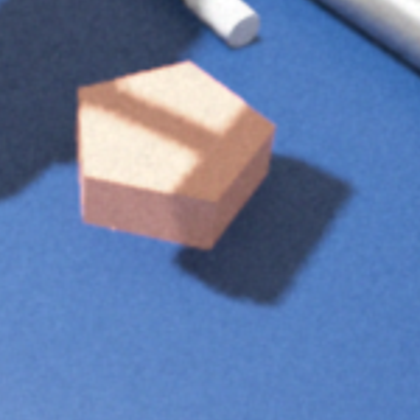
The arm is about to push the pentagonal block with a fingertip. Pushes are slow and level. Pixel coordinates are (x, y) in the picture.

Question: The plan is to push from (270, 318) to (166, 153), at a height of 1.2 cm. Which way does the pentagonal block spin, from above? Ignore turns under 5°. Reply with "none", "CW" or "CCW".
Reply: none
